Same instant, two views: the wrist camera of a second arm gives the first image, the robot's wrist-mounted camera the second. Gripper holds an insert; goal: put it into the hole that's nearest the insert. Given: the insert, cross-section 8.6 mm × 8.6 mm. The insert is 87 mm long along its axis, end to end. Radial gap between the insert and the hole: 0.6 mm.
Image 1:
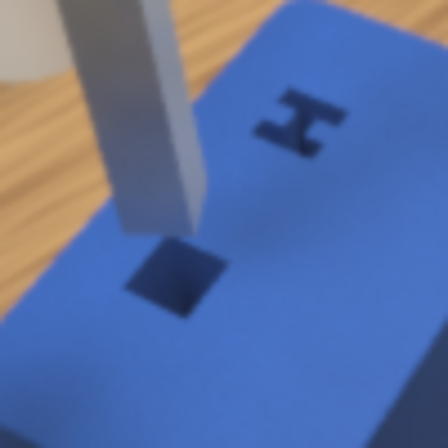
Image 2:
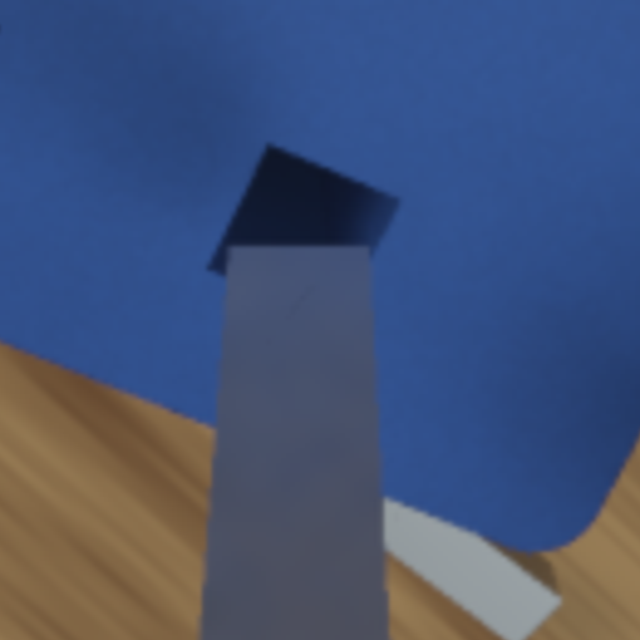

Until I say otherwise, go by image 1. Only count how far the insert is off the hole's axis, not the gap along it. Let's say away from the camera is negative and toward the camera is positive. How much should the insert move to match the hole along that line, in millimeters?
+1 mm
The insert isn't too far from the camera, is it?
Yes, it is.
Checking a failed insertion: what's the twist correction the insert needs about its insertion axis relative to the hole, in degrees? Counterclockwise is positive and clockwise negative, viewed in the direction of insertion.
-25°
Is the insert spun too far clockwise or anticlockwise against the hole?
anticlockwise
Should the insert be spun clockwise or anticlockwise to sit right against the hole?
clockwise
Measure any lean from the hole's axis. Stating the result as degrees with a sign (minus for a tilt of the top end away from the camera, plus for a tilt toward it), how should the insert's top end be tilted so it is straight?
+3°
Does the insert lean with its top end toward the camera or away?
away
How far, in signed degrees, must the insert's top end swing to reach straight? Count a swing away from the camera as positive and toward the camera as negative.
-3°
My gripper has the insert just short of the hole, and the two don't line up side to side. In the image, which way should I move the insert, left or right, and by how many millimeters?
Left, 1 mm
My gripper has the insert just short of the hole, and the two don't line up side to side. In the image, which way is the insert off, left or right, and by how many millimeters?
Right, 1 mm
